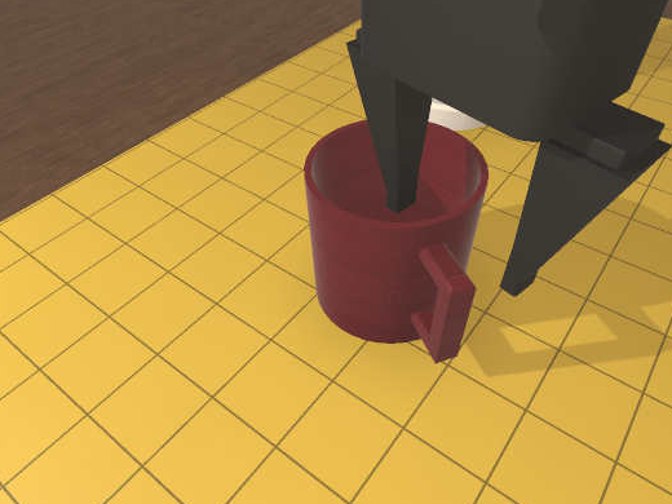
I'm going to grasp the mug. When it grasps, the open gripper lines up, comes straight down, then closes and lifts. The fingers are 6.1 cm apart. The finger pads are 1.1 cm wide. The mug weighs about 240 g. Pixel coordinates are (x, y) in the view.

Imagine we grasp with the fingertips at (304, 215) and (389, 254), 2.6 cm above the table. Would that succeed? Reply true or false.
true
